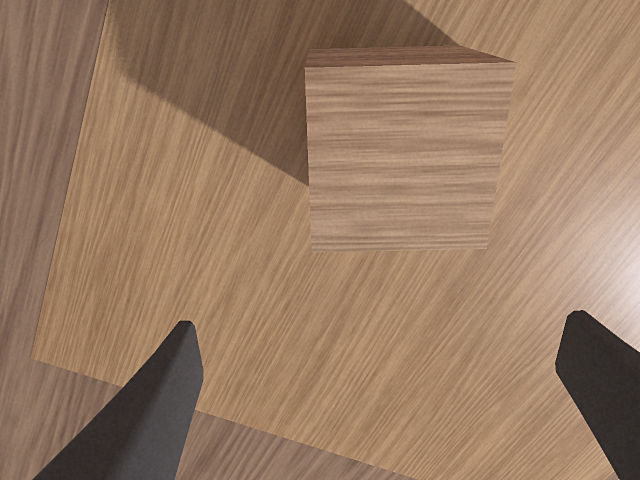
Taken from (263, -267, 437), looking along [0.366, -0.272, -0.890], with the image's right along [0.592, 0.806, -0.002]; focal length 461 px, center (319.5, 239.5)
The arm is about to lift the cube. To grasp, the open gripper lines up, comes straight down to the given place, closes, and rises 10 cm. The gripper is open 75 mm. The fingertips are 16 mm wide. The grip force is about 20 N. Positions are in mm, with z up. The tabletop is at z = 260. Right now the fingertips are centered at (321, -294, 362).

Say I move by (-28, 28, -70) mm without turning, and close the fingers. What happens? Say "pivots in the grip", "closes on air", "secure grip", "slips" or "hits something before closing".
secure grip

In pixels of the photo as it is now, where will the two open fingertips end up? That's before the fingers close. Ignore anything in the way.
(257, 98) and (503, 89)

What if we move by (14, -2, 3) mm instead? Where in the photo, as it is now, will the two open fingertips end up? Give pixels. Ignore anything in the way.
(234, 405) and (586, 397)

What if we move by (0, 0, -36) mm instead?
(229, 263) and (500, 255)

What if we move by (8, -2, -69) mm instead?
(258, 233) and (473, 227)

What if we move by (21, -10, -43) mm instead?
(253, 315) and (493, 309)
